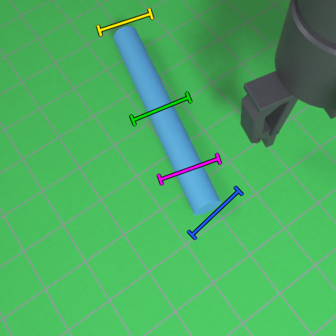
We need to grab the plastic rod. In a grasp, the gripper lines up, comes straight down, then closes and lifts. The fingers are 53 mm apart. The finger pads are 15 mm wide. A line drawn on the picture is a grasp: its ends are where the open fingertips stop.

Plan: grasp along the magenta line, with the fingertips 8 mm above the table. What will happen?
It's held firmly, and lifts cleanly.
